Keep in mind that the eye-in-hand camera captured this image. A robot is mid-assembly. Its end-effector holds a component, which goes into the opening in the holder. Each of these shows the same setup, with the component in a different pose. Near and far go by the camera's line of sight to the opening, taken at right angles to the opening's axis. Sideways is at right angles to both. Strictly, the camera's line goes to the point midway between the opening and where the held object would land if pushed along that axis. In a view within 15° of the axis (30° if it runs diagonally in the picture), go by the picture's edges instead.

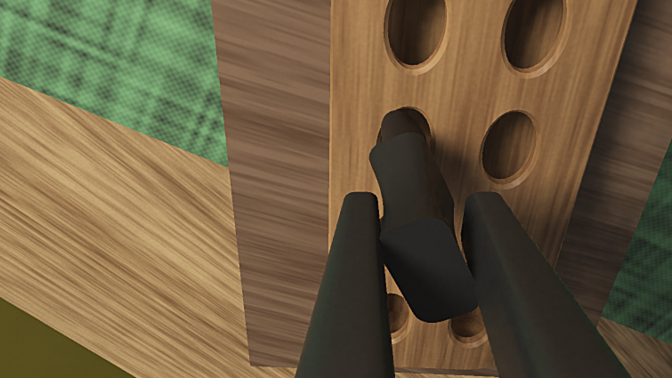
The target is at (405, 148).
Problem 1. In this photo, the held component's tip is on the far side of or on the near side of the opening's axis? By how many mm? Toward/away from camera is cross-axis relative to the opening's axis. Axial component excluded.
2 mm to the near side

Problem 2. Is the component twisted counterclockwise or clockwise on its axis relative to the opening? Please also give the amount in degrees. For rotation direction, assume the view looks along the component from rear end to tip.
26.5° counterclockwise

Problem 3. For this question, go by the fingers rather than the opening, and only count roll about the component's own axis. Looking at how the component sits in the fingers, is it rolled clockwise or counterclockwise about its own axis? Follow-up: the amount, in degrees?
25.5° counterclockwise

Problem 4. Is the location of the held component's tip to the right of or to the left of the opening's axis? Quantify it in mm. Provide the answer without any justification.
0 mm
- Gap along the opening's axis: 0 mm

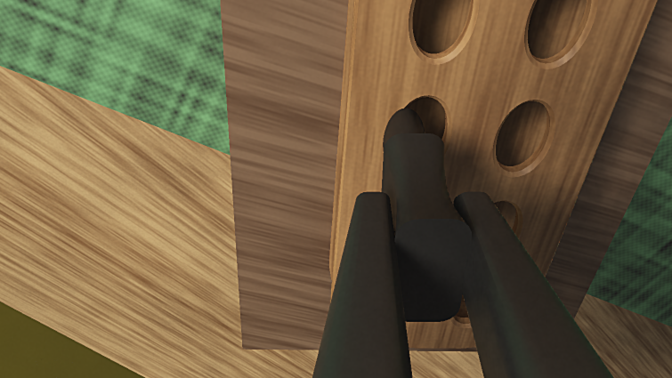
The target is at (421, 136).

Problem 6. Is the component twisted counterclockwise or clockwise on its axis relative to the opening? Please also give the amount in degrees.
3.5° counterclockwise

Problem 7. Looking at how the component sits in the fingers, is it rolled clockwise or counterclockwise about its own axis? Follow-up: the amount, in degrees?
0.0°

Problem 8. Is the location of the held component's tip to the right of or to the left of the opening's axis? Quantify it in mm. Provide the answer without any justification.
3 mm left
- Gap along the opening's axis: 1 mm

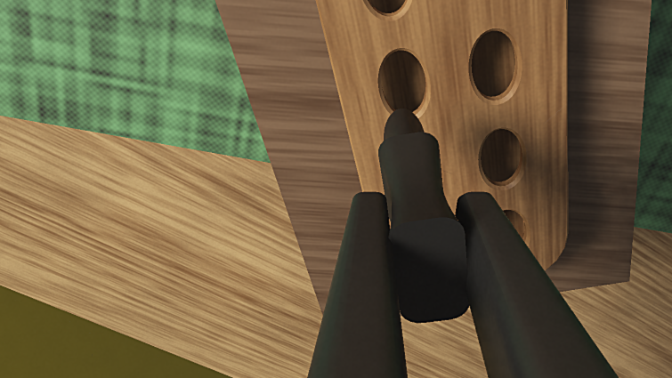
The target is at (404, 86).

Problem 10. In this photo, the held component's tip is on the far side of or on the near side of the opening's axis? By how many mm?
1 mm to the far side

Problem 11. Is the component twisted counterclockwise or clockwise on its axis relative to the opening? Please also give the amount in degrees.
2.5° clockwise

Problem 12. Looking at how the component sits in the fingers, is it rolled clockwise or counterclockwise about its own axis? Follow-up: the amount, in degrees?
10.0° counterclockwise

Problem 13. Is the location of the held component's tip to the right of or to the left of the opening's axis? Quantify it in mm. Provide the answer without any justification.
2 mm left
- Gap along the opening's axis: 20 mm

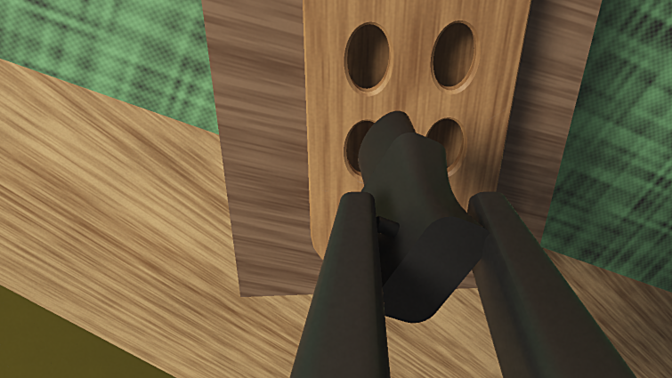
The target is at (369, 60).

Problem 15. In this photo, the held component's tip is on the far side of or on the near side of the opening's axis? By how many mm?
4 mm to the far side

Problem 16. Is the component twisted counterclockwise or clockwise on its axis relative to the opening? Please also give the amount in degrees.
28.3° clockwise

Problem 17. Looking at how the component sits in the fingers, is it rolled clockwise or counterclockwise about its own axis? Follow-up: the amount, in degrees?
28.3° clockwise

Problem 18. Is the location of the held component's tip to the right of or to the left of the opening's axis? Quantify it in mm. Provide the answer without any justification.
1 mm left
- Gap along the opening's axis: 26 mm

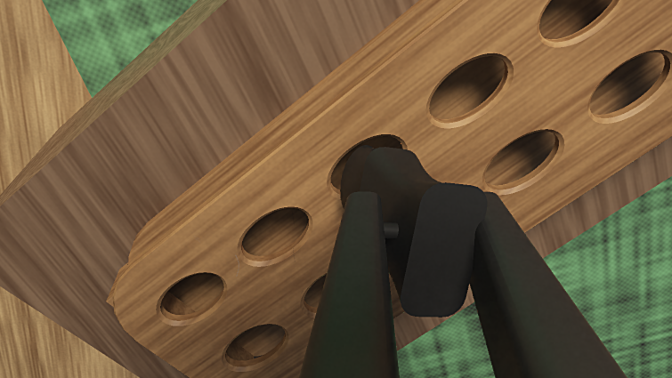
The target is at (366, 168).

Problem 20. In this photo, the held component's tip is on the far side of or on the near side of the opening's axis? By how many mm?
1 mm to the far side

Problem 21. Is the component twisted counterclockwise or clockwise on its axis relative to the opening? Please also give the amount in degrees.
38.0° counterclockwise

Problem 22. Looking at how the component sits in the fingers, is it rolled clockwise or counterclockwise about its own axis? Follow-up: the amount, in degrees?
10.3° clockwise

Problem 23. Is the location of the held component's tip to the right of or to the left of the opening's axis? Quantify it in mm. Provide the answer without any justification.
2 mm left
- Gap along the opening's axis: 2 mm

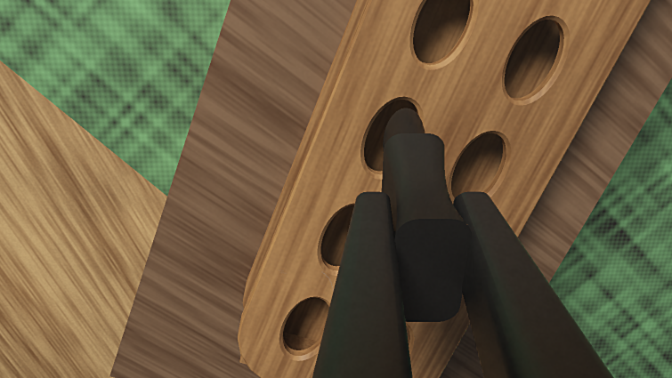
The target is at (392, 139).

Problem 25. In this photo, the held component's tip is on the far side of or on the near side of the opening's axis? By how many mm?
1 mm to the near side

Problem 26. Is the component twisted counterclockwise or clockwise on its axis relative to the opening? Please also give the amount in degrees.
22.2° counterclockwise

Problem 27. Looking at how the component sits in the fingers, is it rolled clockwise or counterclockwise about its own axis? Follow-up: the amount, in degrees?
0.0°

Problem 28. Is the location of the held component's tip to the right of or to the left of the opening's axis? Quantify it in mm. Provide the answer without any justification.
2 mm right
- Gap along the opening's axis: 5 mm

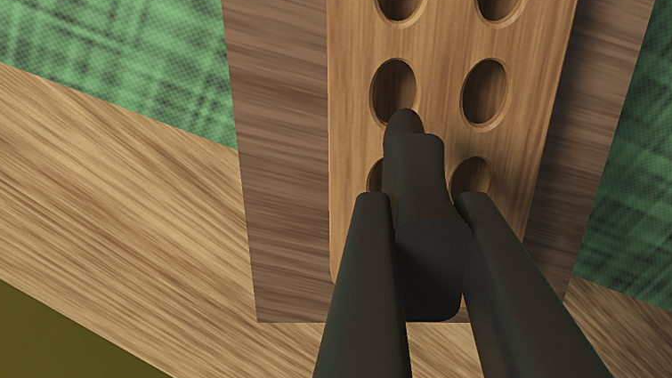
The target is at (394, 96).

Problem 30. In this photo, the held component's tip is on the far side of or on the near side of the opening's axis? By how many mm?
0 mm

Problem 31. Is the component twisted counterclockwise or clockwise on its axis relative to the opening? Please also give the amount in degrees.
0.0°

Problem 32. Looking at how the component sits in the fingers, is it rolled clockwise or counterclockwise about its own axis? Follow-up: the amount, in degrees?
0.0°

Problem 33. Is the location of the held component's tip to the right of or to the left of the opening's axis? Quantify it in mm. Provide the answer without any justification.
0 mm
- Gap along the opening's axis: 18 mm

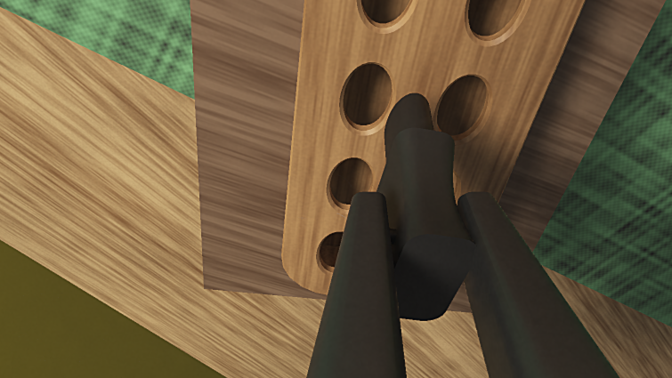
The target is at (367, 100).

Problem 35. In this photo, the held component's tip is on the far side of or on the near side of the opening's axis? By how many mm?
2 mm to the near side

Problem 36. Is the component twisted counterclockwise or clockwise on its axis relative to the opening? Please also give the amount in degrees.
4.1° clockwise

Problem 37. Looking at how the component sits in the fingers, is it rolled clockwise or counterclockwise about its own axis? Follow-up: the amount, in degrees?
11.2° clockwise

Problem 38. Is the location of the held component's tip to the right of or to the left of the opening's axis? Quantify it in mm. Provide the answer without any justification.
7 mm right
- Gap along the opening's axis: 10 mm
